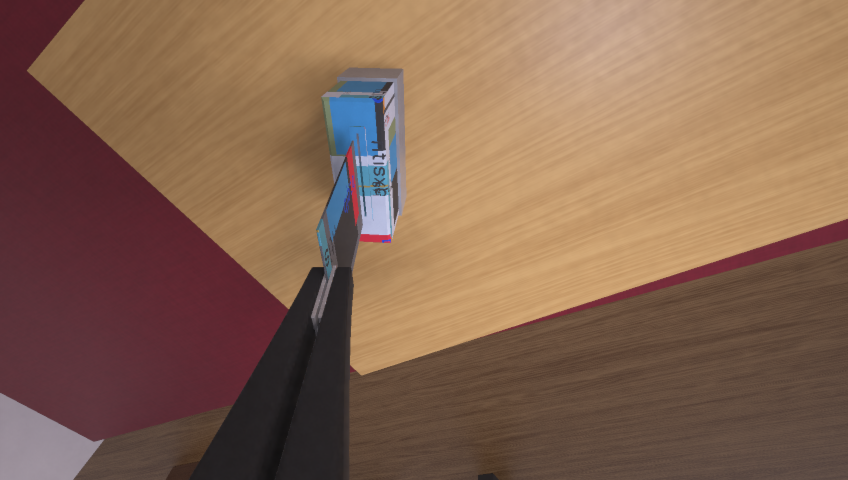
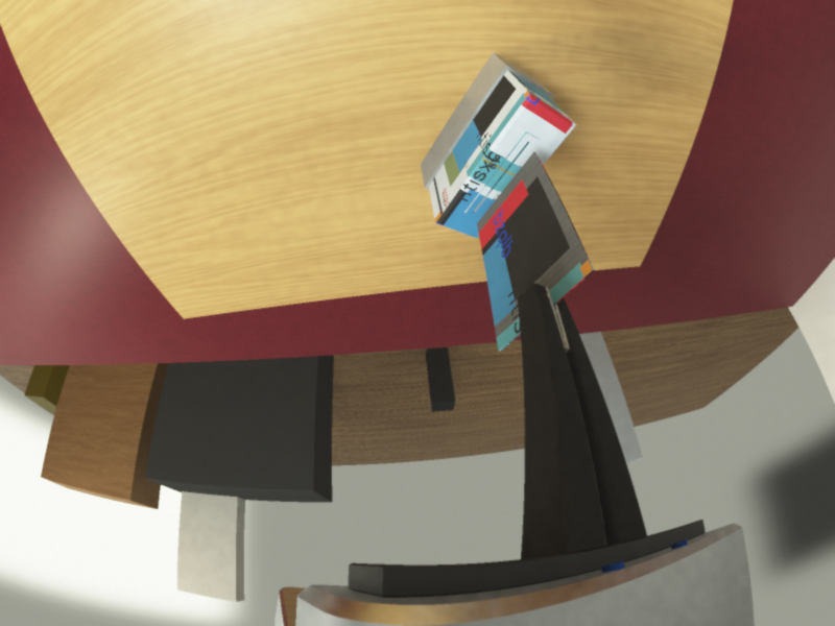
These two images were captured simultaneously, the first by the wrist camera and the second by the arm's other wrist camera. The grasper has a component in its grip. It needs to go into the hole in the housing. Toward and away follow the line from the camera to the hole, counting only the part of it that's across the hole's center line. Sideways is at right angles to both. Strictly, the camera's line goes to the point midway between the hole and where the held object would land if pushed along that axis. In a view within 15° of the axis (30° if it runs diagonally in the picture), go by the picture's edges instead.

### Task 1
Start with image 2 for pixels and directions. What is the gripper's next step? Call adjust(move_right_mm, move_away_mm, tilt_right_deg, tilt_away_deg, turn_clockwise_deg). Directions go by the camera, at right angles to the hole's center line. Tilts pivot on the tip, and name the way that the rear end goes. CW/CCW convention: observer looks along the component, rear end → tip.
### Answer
adjust(0.0, -0.1, 3, 5, 0)

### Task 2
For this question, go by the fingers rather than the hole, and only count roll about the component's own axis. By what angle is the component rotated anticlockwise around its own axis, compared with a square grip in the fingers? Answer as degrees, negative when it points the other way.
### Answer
0
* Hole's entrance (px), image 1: (361, 178)
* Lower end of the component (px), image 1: (357, 185)
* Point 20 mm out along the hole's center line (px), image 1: (354, 193)
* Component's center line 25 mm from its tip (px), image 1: (351, 207)
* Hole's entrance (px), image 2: (500, 178)
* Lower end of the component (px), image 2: (504, 189)
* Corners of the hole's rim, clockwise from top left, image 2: (526, 142), (528, 143), (475, 211), (473, 211)
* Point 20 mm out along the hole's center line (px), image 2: (509, 200)
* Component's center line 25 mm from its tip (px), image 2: (513, 216)
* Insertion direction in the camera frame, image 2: [-0.08, -0.80, 0.59]
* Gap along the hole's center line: 10.2 mm
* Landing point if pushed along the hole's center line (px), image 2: (500, 178)
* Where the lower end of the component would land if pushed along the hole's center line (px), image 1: (361, 177)
